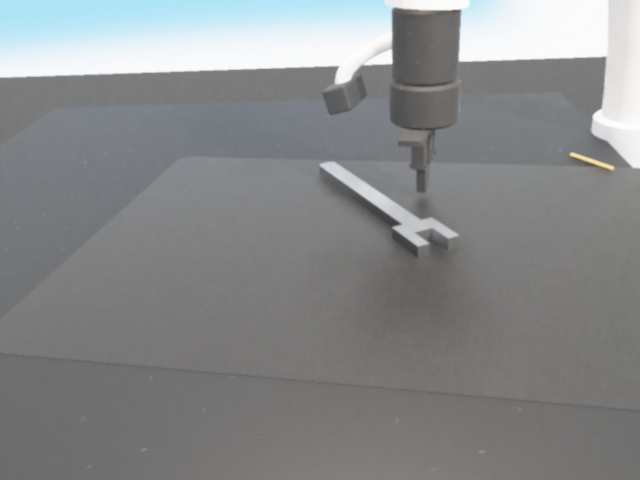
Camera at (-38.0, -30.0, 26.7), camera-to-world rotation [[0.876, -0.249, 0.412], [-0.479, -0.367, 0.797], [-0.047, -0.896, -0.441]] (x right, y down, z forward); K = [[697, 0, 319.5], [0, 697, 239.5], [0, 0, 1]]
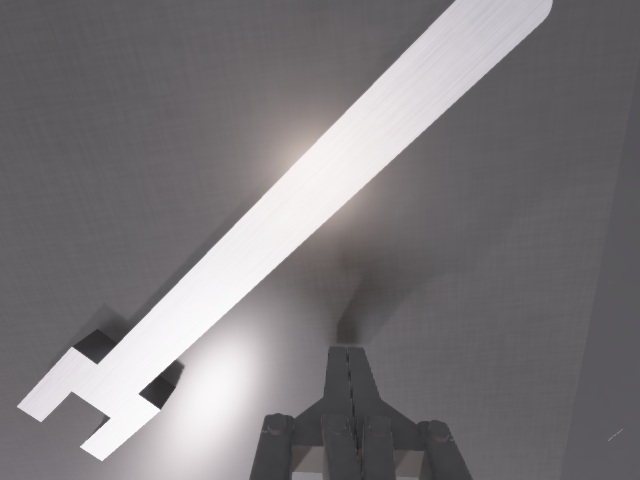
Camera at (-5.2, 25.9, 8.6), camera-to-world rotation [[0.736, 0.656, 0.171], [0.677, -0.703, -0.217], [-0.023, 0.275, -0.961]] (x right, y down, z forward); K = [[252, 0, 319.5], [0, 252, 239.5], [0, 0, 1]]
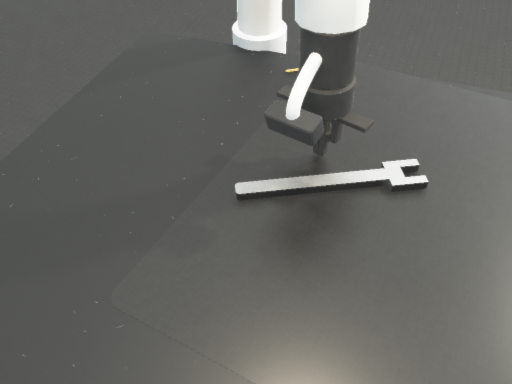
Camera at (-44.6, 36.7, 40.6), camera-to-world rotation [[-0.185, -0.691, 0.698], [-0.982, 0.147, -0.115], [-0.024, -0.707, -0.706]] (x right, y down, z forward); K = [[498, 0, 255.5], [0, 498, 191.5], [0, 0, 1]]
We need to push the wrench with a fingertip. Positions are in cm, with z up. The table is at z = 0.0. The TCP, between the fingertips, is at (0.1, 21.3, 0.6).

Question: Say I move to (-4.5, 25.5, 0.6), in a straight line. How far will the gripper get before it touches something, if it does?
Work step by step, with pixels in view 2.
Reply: Path of the gripper's tip: (345, 356) to (333, 193)
Height above the table: 0.6 cm to 0.6 cm
After 4.7 cm, a finger hits the wrench at (316, 228).
Answer: About 4.7 cm

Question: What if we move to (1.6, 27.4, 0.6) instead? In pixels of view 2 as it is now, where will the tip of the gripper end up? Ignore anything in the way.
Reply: (502, 273)

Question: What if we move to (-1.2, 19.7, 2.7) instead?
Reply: (285, 413)
